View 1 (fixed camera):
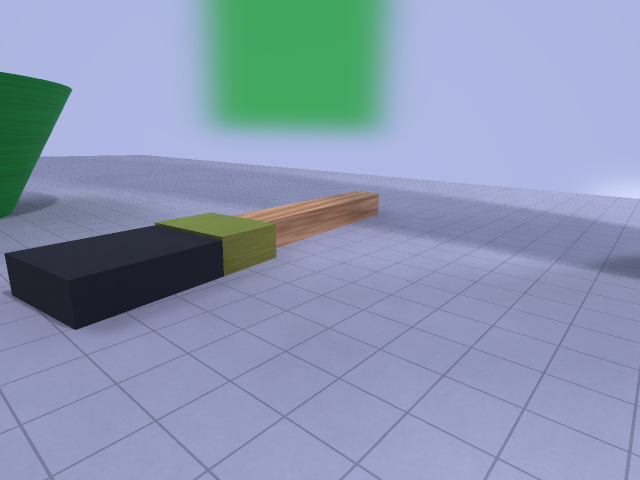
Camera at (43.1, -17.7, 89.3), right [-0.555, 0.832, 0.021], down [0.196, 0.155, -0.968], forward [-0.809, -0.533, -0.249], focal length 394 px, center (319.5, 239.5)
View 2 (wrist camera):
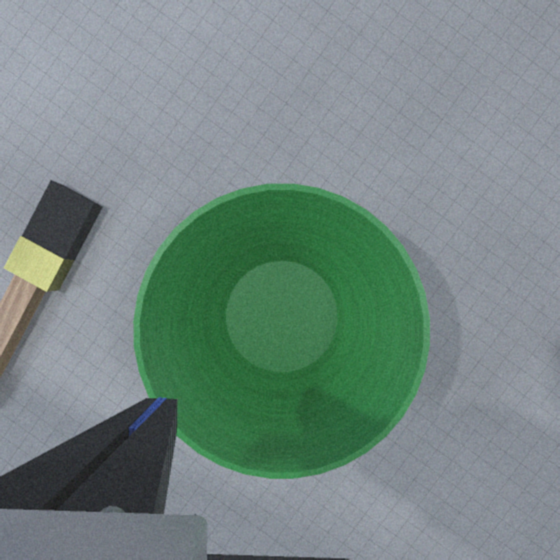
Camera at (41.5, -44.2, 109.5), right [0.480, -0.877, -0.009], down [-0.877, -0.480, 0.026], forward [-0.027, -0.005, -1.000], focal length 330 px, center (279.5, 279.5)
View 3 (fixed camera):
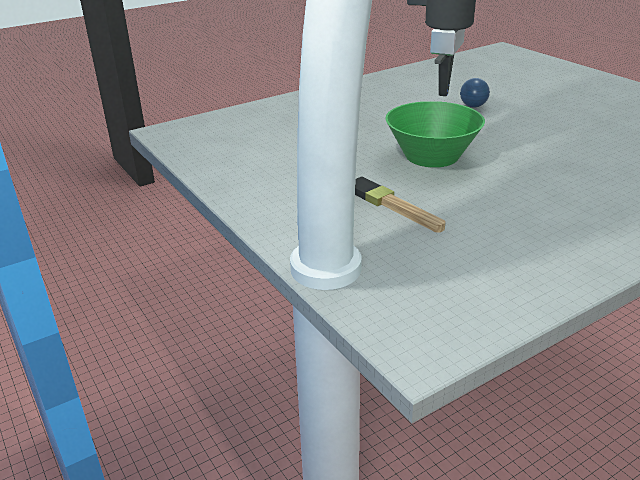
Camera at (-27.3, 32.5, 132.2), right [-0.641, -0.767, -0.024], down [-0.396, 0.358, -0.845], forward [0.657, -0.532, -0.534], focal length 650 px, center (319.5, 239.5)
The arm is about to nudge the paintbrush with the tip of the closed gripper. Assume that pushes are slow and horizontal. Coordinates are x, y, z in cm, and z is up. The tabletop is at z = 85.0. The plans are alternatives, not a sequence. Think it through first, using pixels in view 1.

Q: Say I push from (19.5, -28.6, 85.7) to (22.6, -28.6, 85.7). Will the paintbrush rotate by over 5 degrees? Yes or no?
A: Center of mass: (252, 231)
Path: (380, 197) to (357, 203)
The line of the push goes through the center of mass.
That leaves almost no lever to turn it.
Answer: No

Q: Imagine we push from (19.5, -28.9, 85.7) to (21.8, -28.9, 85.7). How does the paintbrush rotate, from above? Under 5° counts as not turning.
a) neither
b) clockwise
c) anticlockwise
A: Center of mass: (252, 231)
Path: (375, 196) to (358, 200)
Looking along the push, its line passes 0.4 cm right of the center of mass.
That leaves almost no lever to turn it.
Answer: a
